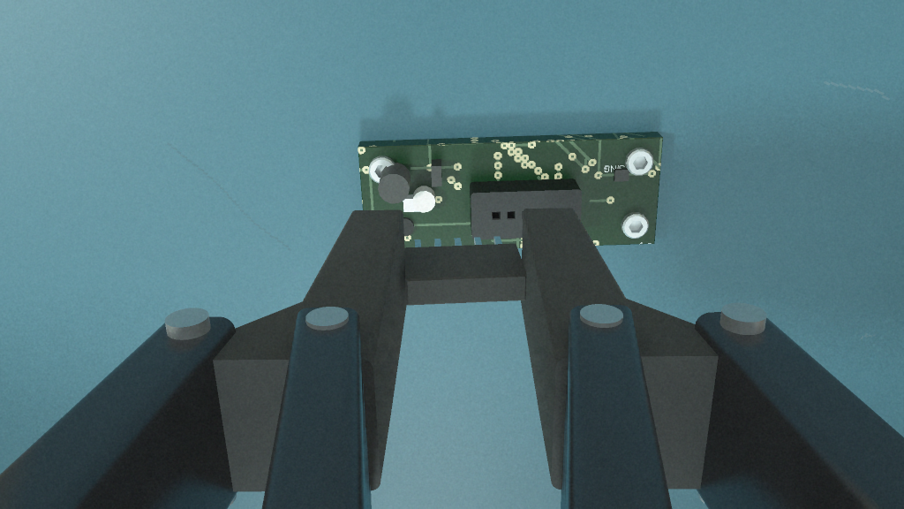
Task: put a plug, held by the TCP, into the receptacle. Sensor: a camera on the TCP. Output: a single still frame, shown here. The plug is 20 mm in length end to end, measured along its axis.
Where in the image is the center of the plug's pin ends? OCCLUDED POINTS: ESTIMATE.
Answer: (457, 240)
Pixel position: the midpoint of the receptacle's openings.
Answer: (526, 214)
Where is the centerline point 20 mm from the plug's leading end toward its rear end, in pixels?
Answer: (466, 290)
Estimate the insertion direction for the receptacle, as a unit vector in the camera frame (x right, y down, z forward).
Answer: [-0.02, -0.39, 0.92]
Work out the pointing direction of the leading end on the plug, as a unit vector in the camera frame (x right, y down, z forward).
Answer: [-0.06, -0.39, 0.92]
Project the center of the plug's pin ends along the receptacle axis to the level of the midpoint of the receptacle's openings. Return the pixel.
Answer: (453, 171)
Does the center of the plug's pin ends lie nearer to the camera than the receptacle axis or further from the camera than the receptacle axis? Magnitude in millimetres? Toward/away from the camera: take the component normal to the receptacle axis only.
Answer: nearer, 13.9 mm
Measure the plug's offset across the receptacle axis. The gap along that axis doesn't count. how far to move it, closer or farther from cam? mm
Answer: farther, 13.9 mm
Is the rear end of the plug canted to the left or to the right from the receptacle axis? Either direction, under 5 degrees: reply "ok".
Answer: ok
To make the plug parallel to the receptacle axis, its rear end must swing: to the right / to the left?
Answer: left
